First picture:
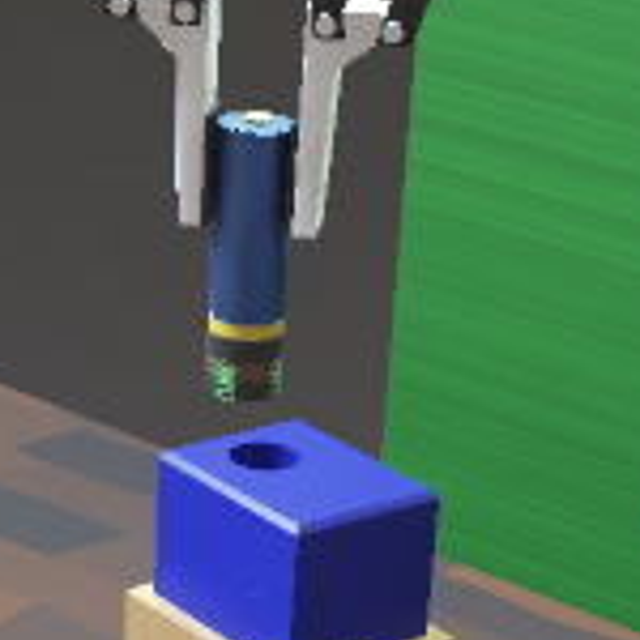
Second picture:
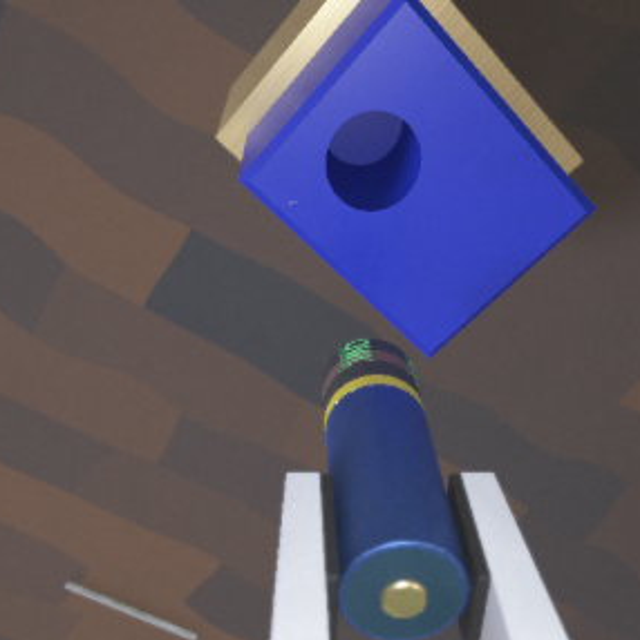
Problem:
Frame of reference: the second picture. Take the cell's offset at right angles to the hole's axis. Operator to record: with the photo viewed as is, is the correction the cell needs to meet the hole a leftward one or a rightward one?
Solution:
Rightward
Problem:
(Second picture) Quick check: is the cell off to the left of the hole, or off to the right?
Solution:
It's off to the left.
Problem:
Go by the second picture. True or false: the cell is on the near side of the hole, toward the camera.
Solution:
False
